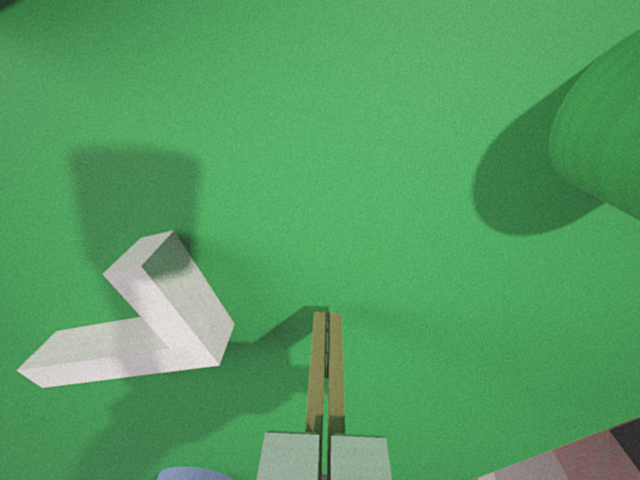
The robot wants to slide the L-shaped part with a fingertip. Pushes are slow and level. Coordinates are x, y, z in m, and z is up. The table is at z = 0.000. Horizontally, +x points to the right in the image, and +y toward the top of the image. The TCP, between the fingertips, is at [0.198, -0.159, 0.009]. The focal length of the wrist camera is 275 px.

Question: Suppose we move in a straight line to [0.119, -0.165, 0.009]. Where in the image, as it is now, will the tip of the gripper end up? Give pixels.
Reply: [162, 323]

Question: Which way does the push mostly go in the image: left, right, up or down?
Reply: left

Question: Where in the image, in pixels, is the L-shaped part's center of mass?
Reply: [140, 332]

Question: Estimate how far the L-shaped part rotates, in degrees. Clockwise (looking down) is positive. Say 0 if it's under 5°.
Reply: 0

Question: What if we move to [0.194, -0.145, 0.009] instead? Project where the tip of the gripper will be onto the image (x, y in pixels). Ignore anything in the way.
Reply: [317, 298]

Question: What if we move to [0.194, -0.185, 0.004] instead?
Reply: [318, 345]

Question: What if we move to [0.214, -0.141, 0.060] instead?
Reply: [384, 429]

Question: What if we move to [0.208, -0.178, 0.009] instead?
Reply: [346, 345]
